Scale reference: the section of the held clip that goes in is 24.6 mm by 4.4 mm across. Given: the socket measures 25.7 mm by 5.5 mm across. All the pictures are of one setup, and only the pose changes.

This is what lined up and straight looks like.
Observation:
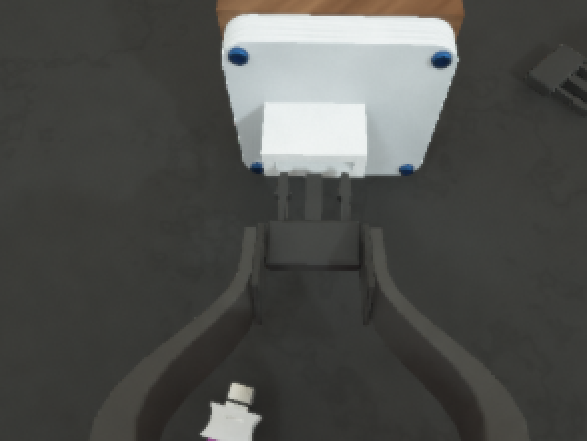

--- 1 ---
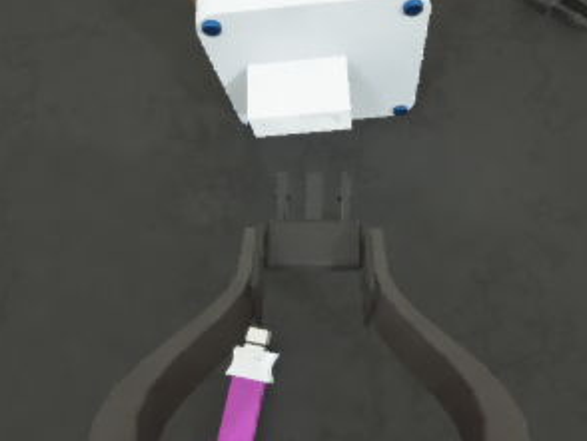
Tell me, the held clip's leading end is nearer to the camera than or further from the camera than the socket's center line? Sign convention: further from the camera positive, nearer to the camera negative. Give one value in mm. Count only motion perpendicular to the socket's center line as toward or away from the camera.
-2

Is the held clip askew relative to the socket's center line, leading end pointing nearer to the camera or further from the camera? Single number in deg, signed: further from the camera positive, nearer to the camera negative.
+9

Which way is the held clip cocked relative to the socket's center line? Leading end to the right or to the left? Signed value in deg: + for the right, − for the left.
+3

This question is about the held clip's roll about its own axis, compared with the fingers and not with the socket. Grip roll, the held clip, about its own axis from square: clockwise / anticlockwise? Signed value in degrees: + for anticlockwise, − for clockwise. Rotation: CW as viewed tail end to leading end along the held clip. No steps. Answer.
0

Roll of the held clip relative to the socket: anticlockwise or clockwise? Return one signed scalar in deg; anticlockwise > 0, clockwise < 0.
-6

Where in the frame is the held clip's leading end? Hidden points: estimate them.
[314, 175]

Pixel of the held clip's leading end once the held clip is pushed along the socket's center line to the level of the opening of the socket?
[311, 120]

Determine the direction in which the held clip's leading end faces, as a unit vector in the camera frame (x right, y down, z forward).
[0.00, -0.88, 0.47]

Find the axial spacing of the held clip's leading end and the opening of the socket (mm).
20 mm

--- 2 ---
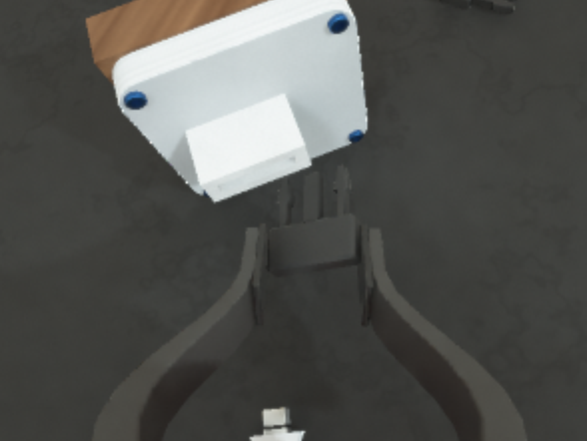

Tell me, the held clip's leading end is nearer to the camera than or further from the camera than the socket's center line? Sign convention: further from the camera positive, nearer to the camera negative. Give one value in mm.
+6

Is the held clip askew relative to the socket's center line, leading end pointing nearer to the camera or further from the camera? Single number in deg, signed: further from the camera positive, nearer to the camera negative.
+4

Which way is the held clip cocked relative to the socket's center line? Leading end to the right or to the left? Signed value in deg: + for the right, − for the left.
+19

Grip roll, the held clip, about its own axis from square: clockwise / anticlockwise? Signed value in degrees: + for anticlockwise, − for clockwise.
+25

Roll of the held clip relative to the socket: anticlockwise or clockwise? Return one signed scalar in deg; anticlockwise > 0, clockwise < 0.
+15

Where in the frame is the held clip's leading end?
[314, 175]

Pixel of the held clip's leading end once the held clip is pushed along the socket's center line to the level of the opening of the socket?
[310, 166]

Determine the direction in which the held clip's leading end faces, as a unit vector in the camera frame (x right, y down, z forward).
[0.00, -0.88, 0.47]

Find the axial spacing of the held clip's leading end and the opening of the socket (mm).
4 mm

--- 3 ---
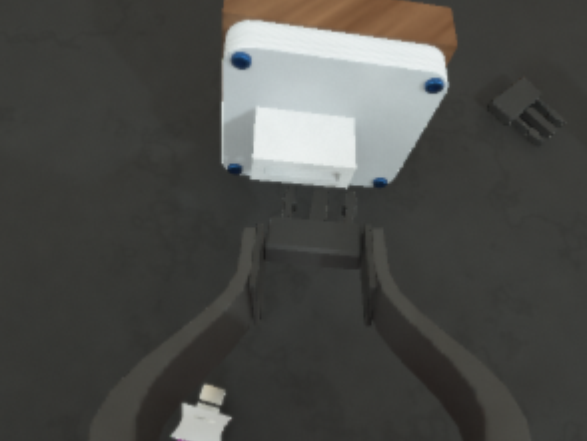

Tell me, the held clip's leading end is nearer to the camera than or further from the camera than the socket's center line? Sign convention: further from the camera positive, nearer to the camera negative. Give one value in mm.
+5

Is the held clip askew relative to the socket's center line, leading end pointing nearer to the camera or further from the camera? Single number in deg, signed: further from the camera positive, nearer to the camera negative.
+24

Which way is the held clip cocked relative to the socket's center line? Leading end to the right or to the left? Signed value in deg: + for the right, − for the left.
+6

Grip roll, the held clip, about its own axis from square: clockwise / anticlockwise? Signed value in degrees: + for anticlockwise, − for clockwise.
-1

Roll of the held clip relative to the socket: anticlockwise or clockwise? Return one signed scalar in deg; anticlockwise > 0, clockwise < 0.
+9

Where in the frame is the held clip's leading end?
[321, 193]

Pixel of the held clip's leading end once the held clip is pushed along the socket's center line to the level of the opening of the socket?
[321, 181]

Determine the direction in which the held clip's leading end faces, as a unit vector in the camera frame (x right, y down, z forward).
[0.09, -0.61, 0.79]

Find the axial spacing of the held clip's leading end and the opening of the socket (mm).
5 mm

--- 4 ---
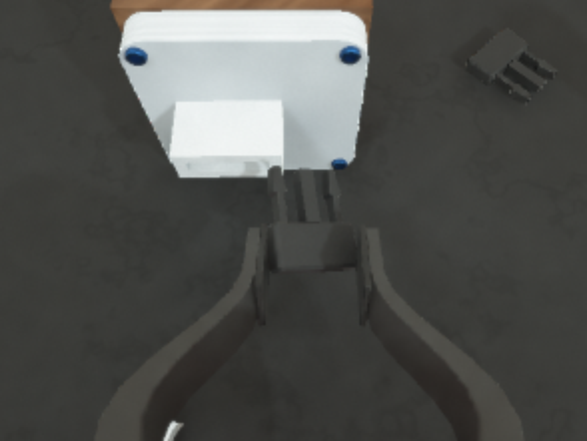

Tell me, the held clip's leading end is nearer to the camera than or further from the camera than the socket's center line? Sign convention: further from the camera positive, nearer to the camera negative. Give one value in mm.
-3

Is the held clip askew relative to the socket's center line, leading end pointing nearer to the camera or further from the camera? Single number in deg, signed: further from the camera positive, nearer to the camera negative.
-9

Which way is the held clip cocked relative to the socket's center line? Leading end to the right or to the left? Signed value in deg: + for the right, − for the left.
-8

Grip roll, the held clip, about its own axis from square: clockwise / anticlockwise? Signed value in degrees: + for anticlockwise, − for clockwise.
-32

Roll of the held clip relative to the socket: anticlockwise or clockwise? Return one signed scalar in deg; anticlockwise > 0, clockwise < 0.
-31

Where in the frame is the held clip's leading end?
[302, 170]

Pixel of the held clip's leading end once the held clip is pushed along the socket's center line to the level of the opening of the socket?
[302, 163]

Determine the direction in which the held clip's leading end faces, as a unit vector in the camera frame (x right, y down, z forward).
[-0.15, -0.95, 0.27]

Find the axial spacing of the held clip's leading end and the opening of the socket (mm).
2 mm

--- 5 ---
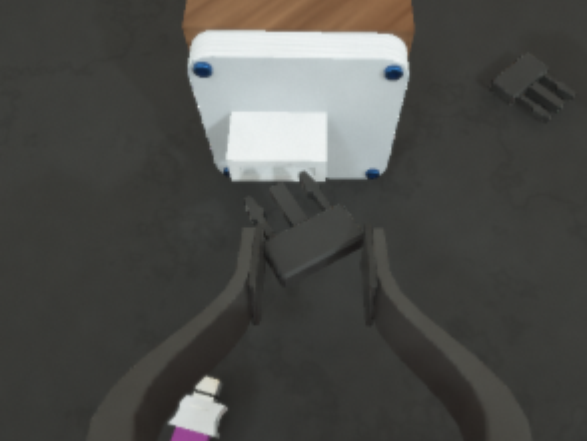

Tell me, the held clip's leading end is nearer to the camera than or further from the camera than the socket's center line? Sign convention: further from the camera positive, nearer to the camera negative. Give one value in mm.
-7

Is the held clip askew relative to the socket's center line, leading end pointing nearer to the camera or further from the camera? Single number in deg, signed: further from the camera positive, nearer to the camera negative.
+11

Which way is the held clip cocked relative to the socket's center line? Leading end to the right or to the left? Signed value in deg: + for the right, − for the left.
-30

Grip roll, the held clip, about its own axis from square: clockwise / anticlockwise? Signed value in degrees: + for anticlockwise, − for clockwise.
+2

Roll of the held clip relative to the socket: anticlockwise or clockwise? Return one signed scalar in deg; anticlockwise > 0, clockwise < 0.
0

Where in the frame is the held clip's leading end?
[275, 188]

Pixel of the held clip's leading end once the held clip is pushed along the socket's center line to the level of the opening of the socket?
[277, 159]

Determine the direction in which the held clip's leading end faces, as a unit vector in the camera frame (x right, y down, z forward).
[-0.51, -0.70, 0.50]

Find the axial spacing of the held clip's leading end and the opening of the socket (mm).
11 mm

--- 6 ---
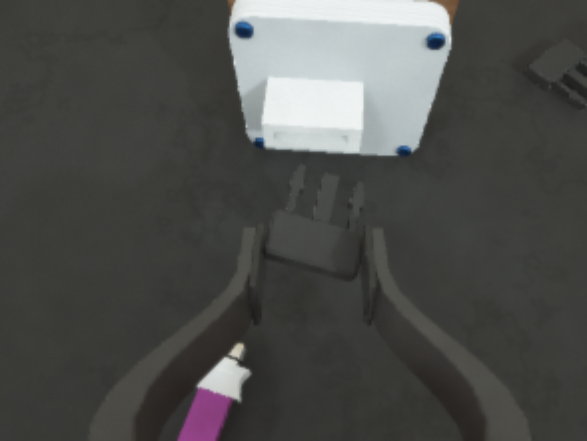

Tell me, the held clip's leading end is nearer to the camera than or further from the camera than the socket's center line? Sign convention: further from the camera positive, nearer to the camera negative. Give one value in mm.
-4

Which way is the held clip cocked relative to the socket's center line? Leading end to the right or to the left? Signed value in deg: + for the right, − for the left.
+9

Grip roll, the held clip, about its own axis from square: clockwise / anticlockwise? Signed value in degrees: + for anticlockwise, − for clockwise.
-10

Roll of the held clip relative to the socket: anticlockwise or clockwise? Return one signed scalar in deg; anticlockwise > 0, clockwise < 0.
-10

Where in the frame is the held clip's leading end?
[330, 176]

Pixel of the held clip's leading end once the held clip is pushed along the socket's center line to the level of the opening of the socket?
[333, 132]

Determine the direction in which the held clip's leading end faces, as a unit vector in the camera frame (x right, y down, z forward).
[0.21, -0.86, 0.46]

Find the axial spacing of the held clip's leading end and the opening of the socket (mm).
17 mm

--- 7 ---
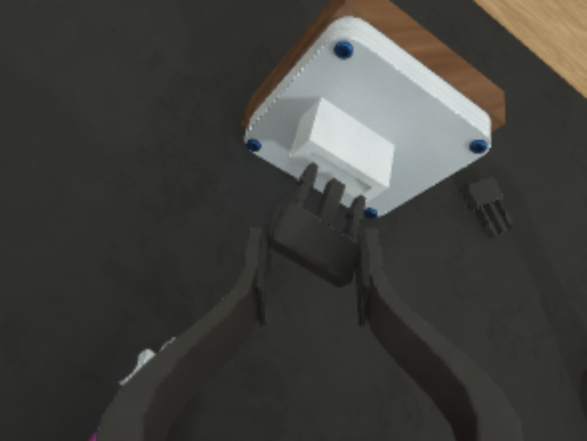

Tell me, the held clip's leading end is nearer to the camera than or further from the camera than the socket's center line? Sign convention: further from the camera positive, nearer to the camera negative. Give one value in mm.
-5

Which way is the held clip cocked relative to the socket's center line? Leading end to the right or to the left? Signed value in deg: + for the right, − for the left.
+6

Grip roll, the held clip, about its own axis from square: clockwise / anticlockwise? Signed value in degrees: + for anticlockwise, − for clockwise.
-33

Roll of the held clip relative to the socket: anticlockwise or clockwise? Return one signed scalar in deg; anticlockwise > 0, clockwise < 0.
+1

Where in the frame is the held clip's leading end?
[336, 183]

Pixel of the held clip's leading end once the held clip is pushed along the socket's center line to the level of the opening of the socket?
[340, 163]

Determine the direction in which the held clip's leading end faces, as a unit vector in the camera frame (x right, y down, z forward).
[0.28, -0.77, 0.57]

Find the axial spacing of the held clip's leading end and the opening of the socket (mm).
9 mm
